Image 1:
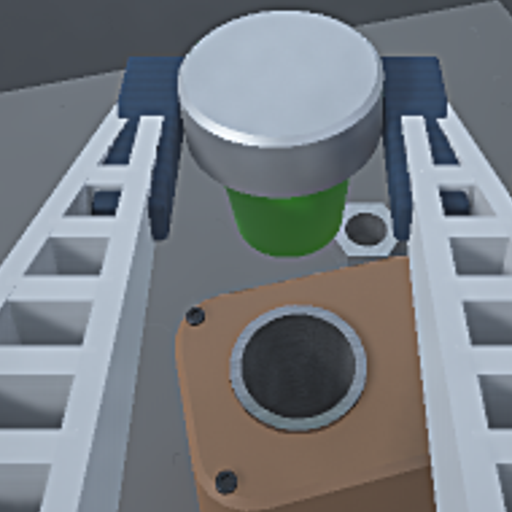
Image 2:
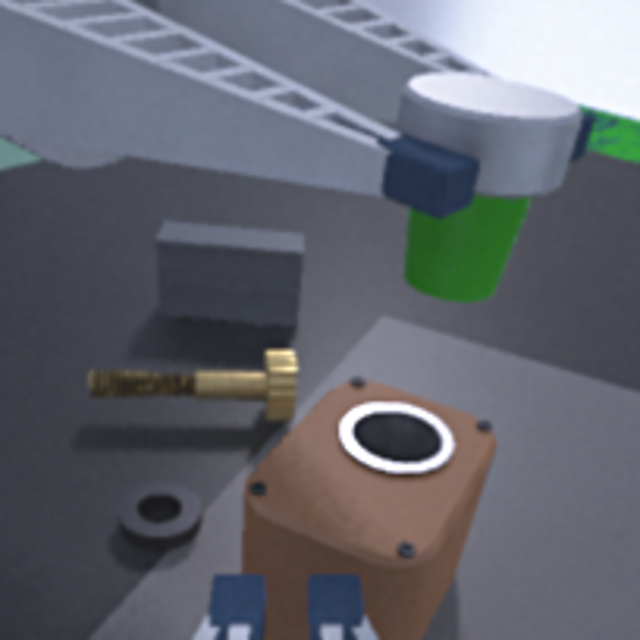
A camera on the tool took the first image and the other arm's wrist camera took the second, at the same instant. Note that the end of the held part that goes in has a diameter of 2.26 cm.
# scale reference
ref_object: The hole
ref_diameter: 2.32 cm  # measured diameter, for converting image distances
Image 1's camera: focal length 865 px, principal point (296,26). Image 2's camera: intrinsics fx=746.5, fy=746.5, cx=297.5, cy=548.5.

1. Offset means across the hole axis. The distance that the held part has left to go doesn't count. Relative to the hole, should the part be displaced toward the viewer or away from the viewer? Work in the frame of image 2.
Away from the viewer
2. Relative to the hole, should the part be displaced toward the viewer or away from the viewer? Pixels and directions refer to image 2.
Away from the viewer
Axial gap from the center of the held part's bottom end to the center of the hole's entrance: 40.5 mm
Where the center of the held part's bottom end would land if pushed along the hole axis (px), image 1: (293,346)
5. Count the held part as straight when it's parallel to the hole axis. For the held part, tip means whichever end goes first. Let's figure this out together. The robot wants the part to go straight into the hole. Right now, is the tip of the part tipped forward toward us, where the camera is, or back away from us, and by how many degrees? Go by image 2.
Forward toward us, 2 degrees.
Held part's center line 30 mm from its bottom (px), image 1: (281,86)
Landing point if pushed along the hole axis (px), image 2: (412,441)
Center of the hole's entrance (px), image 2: (397,435)
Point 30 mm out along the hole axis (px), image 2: (420,322)
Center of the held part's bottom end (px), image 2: (449,281)
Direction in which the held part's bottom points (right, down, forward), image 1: [0.04, 0.79, 0.61]
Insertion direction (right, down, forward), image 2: [-0.08, 0.71, 0.70]
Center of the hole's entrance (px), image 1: (298,363)
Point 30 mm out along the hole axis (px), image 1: (296,269)
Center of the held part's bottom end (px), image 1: (289,214)
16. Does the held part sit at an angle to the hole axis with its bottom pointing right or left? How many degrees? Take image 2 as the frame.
0°
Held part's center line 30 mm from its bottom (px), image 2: (487,118)
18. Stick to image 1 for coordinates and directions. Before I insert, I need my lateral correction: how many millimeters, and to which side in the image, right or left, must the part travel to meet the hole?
1.0 mm, right
